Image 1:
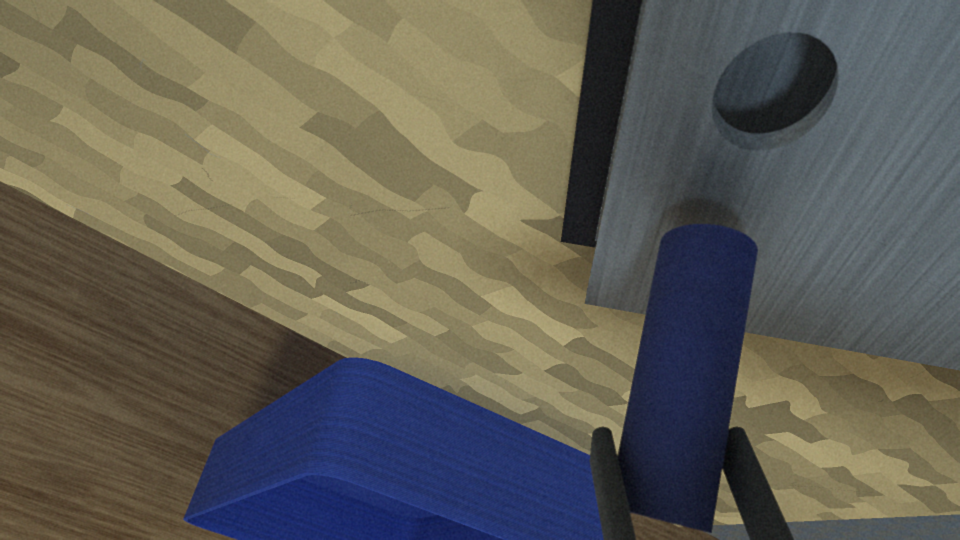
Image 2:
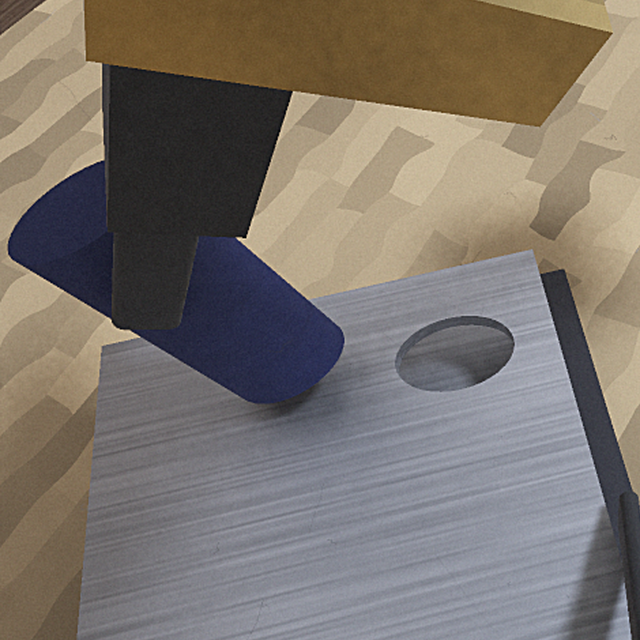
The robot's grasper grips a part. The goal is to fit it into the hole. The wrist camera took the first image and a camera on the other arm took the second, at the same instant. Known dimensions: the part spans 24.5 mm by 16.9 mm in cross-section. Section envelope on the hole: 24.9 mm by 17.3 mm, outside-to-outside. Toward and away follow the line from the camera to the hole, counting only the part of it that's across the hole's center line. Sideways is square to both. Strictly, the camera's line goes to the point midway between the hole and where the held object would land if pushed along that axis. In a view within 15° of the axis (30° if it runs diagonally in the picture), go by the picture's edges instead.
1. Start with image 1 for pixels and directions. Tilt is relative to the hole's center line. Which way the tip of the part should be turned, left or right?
It should be turned to the left.

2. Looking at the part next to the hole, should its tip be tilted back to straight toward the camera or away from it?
Its tip should be tilted back away from the camera.

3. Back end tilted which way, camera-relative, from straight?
Away from the camera.

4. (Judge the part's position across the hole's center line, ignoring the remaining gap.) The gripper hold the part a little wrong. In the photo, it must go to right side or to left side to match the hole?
Right side

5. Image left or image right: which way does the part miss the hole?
Image left

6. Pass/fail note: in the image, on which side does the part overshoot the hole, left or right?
Left

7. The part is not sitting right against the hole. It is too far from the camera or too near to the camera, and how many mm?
Too far from the camera, by 30.0 mm.

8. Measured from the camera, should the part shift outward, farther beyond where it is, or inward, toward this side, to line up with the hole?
Inward

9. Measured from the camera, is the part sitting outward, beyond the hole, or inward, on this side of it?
Outward
